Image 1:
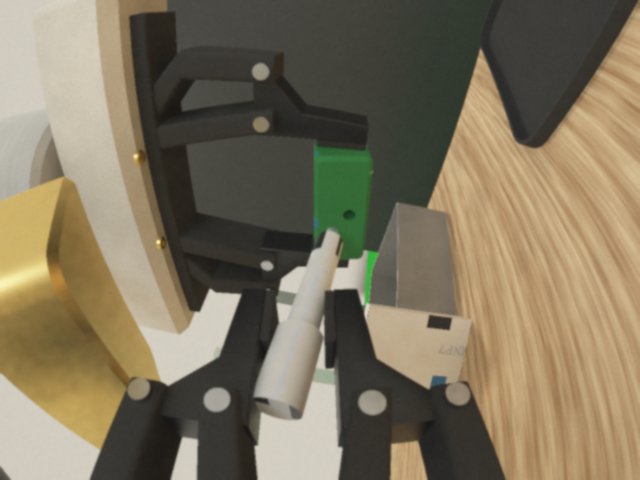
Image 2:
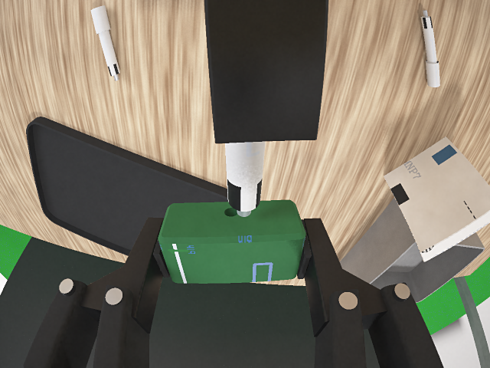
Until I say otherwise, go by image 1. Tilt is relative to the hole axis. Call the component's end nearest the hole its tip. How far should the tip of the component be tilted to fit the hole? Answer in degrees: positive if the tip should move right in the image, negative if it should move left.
-13°
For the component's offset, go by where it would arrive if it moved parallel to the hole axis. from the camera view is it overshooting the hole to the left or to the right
to the left
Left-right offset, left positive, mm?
5.5 mm
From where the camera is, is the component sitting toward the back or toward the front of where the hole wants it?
back
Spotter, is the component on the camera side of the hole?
No
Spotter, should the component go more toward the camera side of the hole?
Yes
